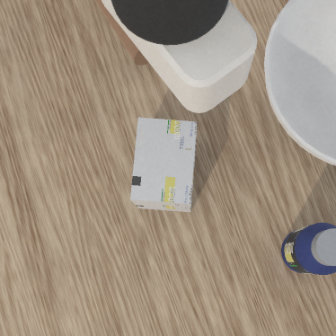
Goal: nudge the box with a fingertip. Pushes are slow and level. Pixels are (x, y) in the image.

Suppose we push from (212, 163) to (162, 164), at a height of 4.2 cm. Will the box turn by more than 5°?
No.

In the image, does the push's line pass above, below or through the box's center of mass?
Through it

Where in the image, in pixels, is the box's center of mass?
(166, 167)

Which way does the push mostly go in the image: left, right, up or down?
left
